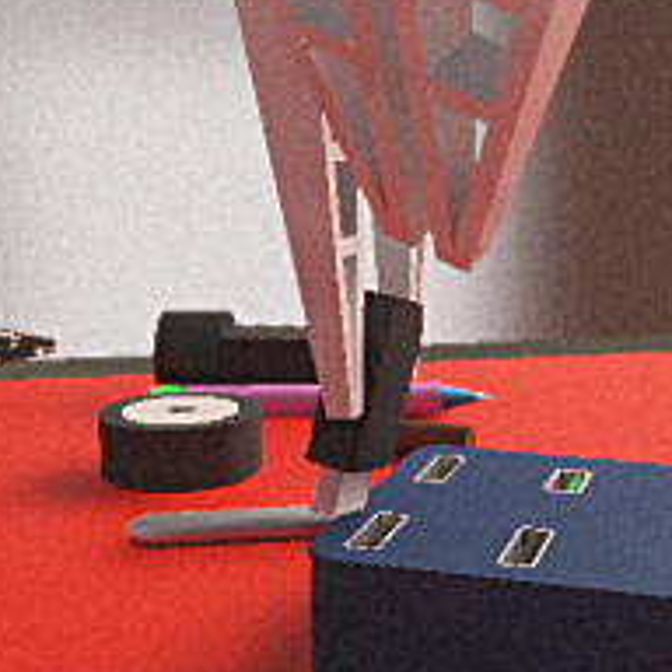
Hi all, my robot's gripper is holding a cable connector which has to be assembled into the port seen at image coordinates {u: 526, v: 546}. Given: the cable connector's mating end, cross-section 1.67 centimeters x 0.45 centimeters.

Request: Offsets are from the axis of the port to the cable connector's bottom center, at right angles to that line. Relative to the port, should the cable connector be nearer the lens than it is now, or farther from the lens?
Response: Nearer
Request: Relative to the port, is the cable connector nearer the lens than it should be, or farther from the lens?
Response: Farther
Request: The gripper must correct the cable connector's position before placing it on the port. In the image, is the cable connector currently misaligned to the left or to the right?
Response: To the left
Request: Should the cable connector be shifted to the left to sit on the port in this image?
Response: No
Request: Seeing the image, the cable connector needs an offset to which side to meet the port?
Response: The right
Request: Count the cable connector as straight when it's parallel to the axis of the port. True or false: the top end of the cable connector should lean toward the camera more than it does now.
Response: True
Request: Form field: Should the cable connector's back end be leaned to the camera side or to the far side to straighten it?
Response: The back end should be leaned 10° to the camera side.
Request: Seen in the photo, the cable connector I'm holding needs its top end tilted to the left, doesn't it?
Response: Yes
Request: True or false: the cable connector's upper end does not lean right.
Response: false
